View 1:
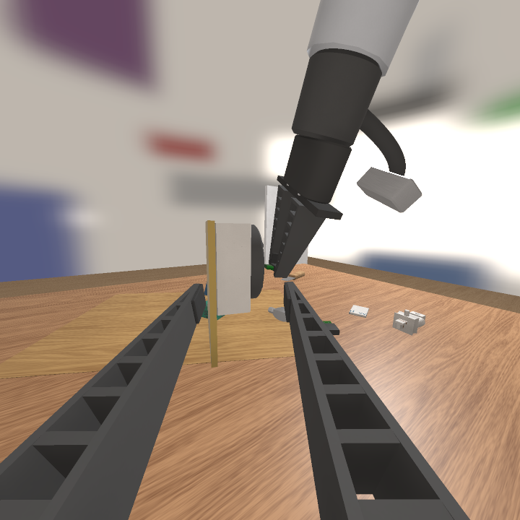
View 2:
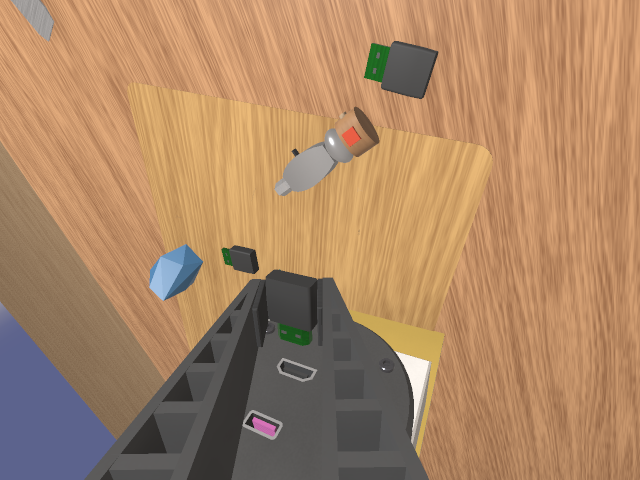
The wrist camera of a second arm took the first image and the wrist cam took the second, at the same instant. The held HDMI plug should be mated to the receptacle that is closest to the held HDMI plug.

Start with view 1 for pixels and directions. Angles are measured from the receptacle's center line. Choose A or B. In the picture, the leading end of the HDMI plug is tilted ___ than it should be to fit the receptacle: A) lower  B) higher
B
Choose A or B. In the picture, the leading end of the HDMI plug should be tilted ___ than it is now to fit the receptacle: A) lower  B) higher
A
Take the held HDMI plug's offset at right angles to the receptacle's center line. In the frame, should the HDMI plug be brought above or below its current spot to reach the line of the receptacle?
Above
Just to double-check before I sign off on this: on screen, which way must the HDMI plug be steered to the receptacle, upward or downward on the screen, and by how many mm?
Upward, 2.2 mm
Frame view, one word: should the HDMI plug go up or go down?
up
